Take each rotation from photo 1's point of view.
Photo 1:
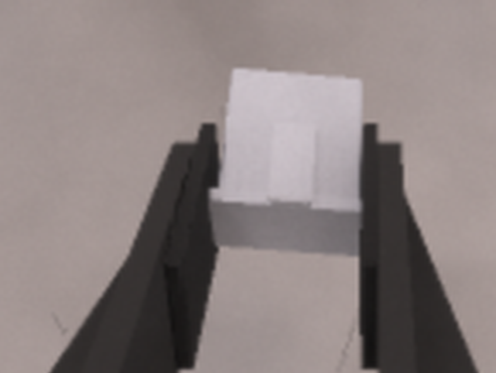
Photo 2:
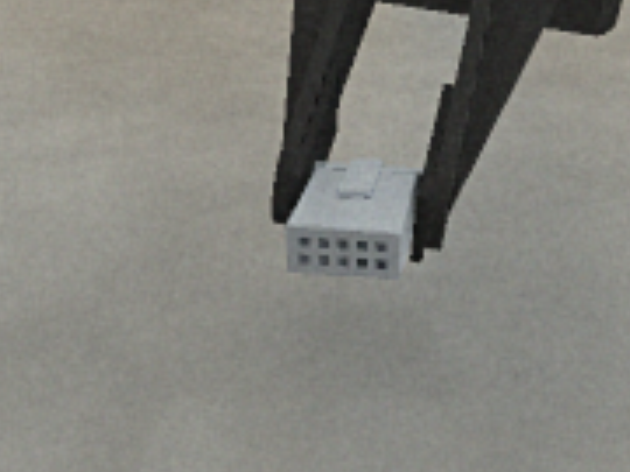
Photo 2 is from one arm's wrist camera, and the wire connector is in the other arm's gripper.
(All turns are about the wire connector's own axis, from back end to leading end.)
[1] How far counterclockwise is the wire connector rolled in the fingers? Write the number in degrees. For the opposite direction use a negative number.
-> -6.7
